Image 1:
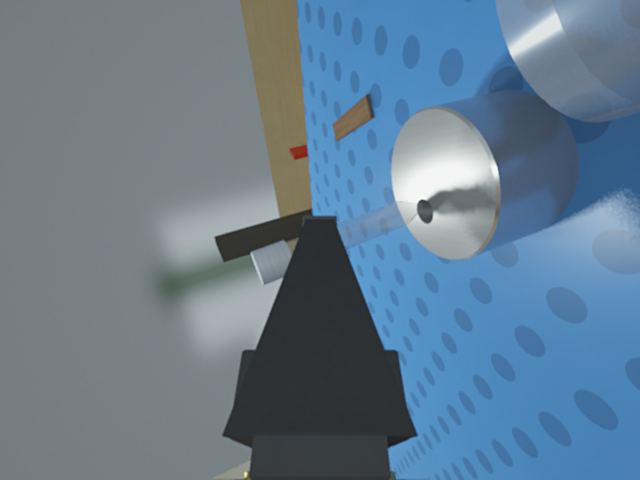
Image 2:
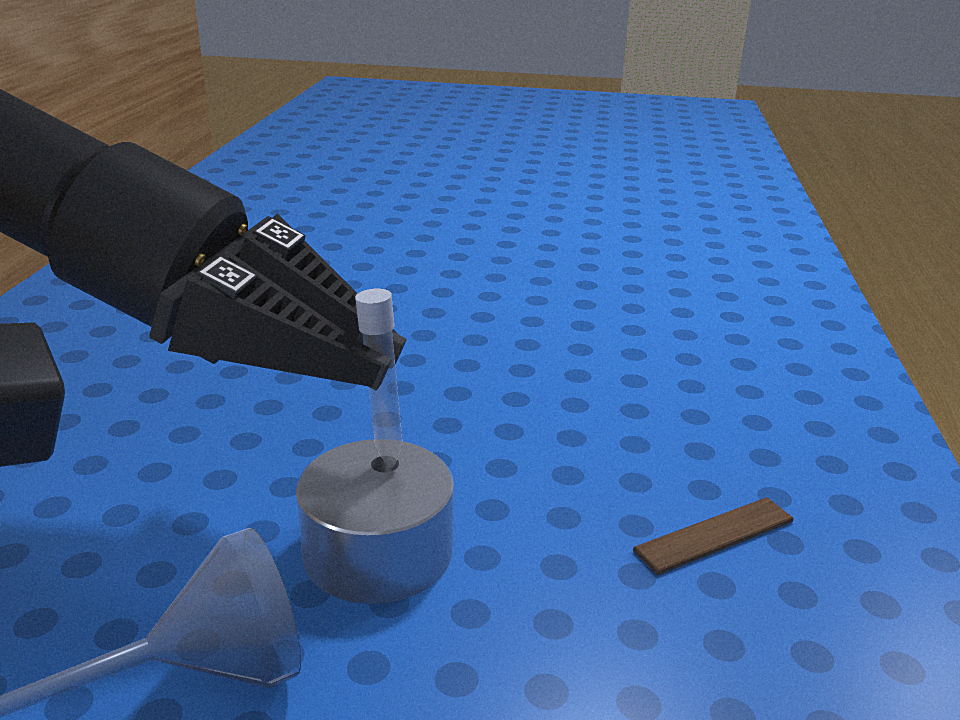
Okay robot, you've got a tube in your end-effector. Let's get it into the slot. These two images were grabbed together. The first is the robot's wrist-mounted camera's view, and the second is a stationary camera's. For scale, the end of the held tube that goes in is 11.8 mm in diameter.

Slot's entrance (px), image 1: [424, 211]
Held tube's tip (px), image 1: [420, 206]
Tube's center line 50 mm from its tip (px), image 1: [326, 242]
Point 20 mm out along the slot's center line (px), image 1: [387, 223]
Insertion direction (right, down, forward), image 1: [0.93, -0.29, 0.24]
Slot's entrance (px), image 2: [385, 463]
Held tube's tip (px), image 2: [391, 465]
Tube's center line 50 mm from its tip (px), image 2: [380, 364]
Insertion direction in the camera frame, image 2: [-0.03, 0.88, 0.48]
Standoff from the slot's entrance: 0 mm
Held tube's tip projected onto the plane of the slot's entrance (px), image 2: [391, 466]
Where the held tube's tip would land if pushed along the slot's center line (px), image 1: [421, 205]
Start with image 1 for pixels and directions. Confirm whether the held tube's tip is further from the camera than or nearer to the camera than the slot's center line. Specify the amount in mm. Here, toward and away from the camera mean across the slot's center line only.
Further, 1 mm
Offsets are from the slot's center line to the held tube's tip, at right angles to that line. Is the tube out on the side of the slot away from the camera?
Yes
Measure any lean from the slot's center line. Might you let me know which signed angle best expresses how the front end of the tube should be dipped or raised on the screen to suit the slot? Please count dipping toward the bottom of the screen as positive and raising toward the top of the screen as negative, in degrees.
+3°
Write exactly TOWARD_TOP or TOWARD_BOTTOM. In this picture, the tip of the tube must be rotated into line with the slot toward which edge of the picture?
TOWARD_BOTTOM
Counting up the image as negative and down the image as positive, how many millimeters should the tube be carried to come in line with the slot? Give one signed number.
+3 mm
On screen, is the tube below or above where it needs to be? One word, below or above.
above
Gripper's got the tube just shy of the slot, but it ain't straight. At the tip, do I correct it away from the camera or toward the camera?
Toward
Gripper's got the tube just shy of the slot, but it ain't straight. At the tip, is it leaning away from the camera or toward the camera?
Away
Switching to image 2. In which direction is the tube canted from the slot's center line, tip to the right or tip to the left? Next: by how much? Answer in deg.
Right, 4 degrees
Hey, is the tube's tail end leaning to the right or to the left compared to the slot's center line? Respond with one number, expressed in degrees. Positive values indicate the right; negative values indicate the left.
-4
